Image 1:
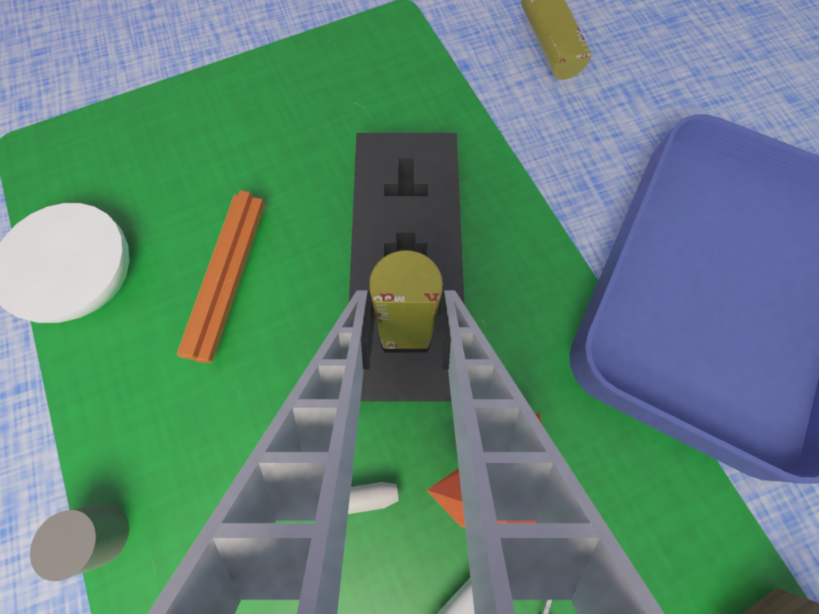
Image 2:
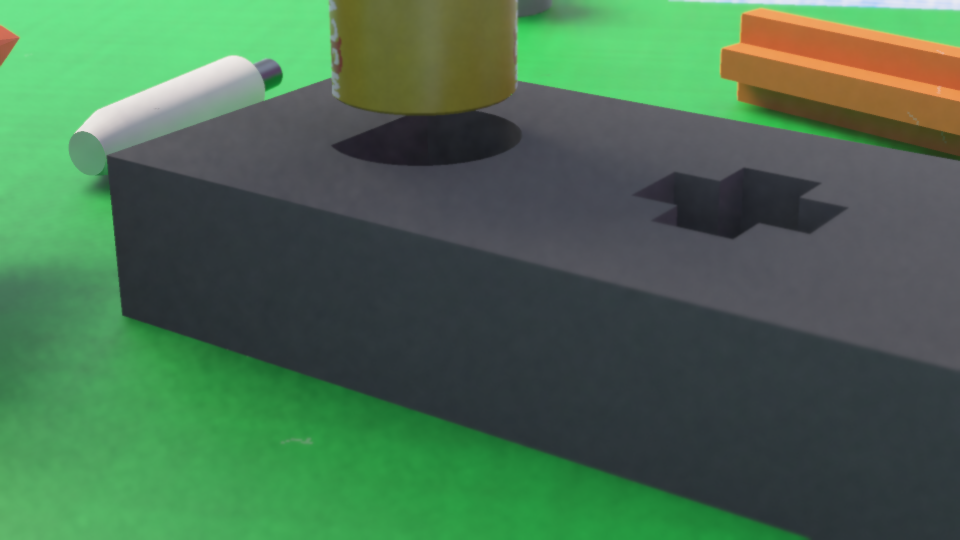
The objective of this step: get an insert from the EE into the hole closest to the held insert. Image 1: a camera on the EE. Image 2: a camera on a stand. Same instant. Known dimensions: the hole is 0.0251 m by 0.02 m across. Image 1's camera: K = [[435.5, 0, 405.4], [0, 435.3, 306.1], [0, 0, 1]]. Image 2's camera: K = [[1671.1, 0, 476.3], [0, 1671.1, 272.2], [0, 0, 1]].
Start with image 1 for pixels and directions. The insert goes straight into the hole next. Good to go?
Yes. It's lined up and straight, so push it straight in.
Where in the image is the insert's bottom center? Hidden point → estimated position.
[405, 334]
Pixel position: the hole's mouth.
[405, 337]
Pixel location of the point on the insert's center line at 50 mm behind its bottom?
[405, 297]
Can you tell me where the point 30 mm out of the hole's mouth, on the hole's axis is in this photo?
[405, 319]
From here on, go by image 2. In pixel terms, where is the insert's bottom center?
[423, 88]
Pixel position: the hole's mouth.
[425, 135]
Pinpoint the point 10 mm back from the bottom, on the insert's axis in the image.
[421, 12]
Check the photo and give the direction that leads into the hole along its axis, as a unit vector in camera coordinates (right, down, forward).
[0.01, 0.93, 0.38]
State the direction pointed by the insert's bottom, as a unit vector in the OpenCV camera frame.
[0.00, 0.92, 0.38]
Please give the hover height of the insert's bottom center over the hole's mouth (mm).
6.1 mm
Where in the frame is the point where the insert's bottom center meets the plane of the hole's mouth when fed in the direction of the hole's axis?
[424, 134]
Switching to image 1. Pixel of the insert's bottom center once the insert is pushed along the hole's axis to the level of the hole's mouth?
[405, 337]
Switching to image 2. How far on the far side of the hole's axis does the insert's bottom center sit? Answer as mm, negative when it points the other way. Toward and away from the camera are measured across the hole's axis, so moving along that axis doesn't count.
+0.1
